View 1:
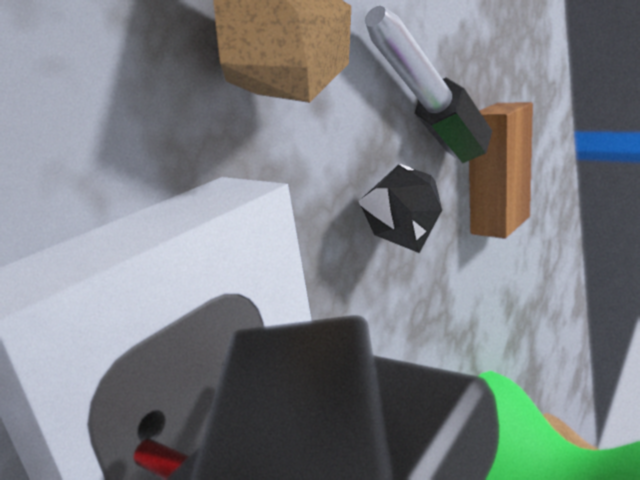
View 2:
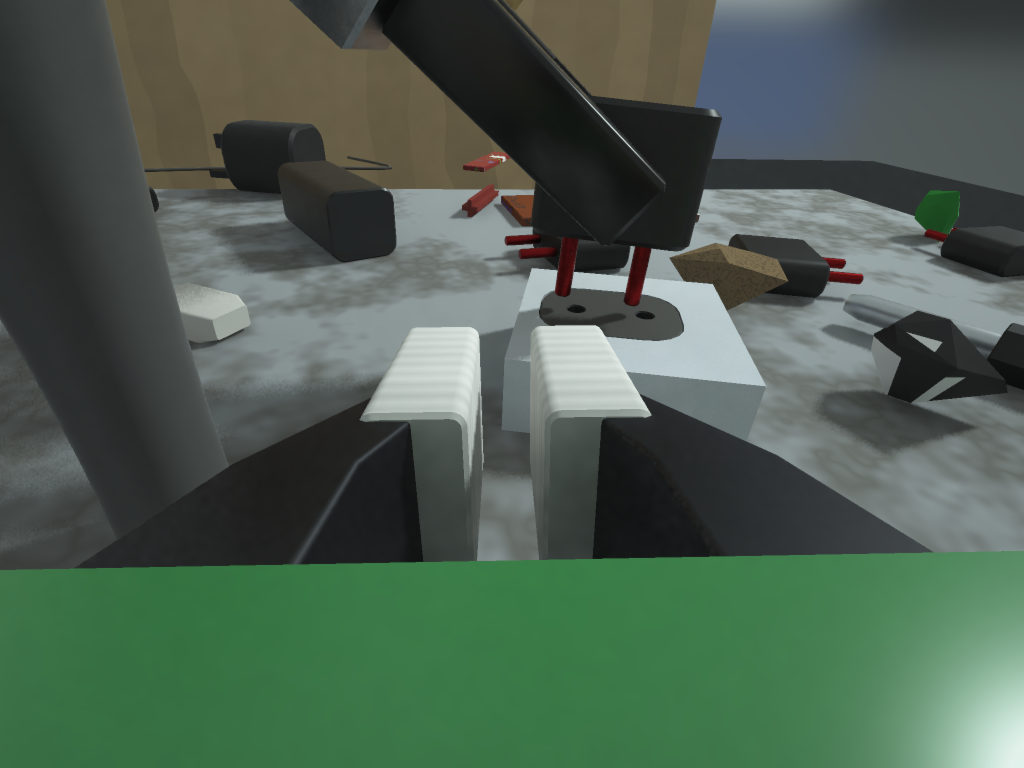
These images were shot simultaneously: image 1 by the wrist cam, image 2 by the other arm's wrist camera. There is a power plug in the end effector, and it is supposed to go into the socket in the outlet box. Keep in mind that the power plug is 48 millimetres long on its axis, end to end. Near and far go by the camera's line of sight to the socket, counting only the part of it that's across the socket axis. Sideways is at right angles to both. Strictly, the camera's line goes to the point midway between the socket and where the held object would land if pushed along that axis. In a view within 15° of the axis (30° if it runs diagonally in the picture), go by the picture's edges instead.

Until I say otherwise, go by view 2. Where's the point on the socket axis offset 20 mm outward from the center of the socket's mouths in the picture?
(621, 240)
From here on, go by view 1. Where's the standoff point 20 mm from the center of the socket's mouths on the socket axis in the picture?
(272, 433)
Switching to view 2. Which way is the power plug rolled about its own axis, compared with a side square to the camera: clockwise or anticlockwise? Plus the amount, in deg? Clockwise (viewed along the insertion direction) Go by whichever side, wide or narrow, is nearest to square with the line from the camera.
Anticlockwise, 4.5°
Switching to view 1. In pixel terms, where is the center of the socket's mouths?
(194, 394)
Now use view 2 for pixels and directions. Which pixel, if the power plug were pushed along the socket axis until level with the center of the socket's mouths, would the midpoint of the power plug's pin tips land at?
(594, 310)
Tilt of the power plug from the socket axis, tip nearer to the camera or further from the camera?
Nearer
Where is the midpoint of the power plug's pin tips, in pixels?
(596, 299)
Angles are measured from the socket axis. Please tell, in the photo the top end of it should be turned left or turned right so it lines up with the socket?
left
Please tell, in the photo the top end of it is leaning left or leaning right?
right
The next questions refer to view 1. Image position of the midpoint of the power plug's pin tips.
(187, 415)
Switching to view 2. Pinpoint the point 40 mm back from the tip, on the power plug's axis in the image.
(625, 139)
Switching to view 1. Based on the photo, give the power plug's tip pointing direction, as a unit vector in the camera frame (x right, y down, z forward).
[-0.78, -0.04, 0.62]
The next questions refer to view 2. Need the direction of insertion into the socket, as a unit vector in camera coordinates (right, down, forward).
[-0.04, 0.85, 0.53]
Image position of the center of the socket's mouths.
(610, 311)
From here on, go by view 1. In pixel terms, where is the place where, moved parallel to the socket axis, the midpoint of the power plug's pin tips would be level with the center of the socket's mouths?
(176, 408)
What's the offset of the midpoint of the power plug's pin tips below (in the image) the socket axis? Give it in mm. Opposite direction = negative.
4
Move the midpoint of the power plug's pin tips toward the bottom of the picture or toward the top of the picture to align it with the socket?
Up
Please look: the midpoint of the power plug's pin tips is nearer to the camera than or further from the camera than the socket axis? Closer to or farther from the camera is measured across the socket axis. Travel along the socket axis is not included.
Nearer
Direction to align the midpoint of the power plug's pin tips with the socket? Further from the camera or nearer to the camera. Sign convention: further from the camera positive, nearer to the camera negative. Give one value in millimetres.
2
